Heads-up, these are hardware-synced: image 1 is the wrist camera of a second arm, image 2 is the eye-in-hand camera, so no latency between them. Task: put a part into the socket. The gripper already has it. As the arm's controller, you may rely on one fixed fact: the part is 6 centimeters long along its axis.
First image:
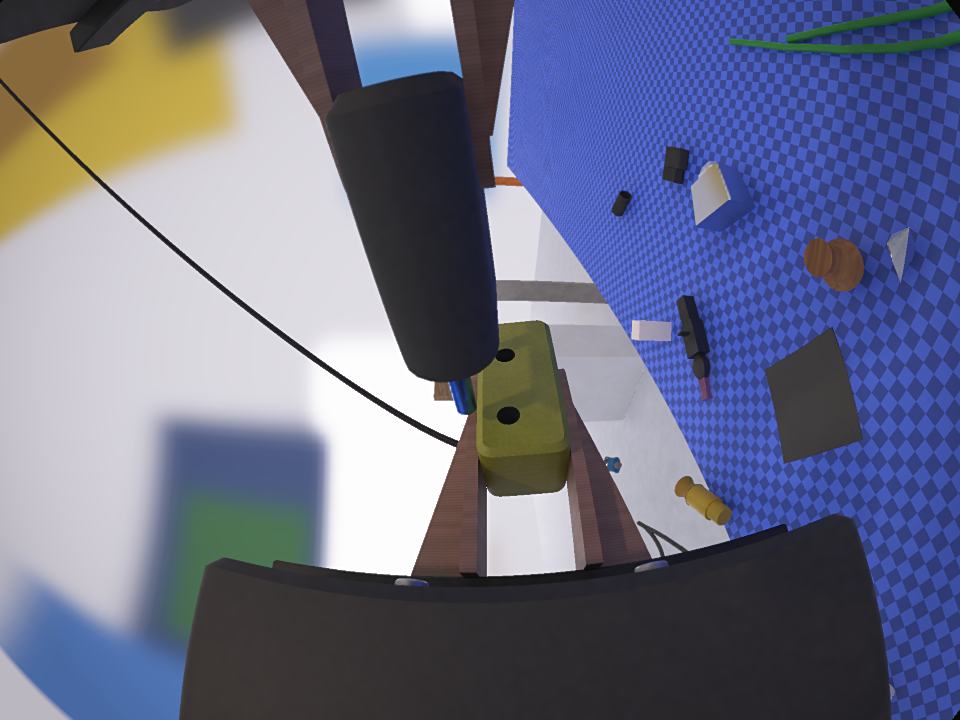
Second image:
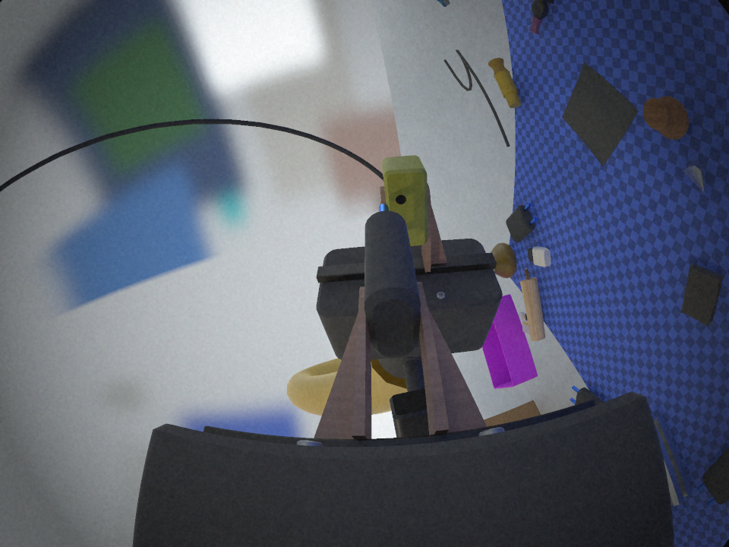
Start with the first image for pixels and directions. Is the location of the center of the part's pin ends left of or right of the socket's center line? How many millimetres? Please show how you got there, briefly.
Tip at (468, 374), socket at (506, 382)
Gap along the axis ≈ 4.4 mm
Pushed straight in, it lands at (471, 388)
Its miss has a component of 36.0 px left
Scale that way ≈ 4.36 px/mm
Offset = 36.0 / 4.36 = 8.3 mm
Answer: 8.3 mm left
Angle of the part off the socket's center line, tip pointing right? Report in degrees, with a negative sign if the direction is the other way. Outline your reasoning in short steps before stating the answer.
Tip at (468, 374)
50 mm back along its center line: (417, 140)
If it were straight, that would be at (416, 139)
The difference has a component of 1.3 px right
At about 6.71 px/mm, that's 1.3 / 6.71 = 0.2 mm
Its rear end leans asin(0.2 / 50) = 0° that way
Answer: 0
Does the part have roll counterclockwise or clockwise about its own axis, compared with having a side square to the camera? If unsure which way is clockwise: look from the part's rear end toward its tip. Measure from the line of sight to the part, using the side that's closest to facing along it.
clockwise
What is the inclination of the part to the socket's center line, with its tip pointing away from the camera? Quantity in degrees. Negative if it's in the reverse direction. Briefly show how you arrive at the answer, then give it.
Tip at (468, 374)
50 mm back along its center line: (417, 140)
If it were straight, that would be at (416, 139)
The difference has a component of 1.2 px toward the camera
At about 0.9 px/mm, that's 1.2 / 0.9 = 1.3 mm
Its rear end leans asin(1.3 / 50) = 1° that way, so its tip points away from the camera
Answer: 1
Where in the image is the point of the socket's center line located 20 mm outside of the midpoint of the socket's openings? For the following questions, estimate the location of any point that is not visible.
(497, 311)
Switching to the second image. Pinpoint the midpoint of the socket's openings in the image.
(402, 217)
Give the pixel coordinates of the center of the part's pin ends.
(385, 224)
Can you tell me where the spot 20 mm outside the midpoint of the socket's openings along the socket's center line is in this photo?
(406, 241)
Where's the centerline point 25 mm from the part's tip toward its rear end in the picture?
(388, 259)
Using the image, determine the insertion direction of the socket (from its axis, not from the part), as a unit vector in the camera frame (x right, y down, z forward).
[0.03, -0.68, 0.73]
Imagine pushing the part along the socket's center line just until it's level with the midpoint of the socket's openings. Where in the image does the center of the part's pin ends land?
(385, 219)
